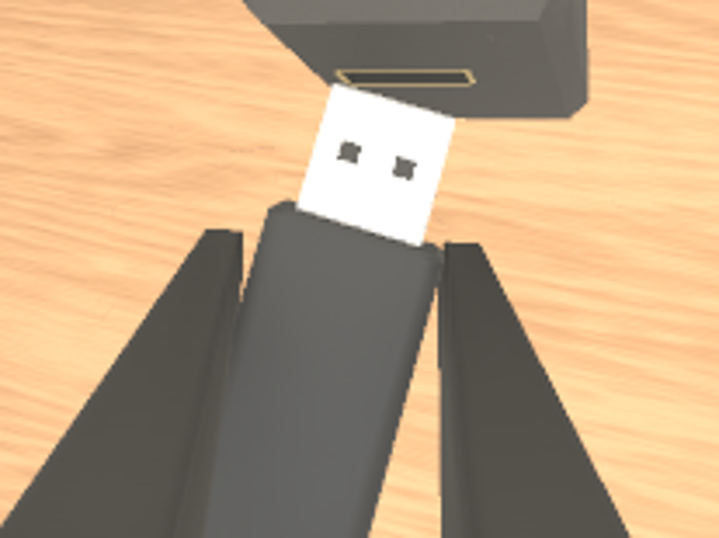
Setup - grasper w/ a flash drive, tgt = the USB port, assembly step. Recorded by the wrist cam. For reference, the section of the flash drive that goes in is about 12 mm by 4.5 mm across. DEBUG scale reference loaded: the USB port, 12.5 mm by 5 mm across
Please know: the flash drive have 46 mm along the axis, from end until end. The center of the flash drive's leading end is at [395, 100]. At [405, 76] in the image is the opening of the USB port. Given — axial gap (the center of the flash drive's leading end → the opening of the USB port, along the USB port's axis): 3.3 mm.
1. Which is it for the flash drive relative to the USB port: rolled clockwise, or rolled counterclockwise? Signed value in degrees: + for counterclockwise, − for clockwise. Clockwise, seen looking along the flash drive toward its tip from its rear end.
-10
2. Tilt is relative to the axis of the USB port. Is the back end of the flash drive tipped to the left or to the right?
left
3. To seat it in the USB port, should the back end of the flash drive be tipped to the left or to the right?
right
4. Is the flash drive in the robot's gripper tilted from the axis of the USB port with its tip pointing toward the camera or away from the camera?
Toward
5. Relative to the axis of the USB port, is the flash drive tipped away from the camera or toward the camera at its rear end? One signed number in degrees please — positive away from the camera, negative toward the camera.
13
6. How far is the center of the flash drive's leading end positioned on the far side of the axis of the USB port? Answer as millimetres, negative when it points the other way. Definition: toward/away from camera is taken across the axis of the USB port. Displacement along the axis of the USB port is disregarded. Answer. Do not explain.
-3.9
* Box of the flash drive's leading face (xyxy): [332, 82, 456, 118]
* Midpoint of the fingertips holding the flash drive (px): [342, 260]
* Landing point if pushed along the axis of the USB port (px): [397, 66]
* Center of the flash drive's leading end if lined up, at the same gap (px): [403, 109]
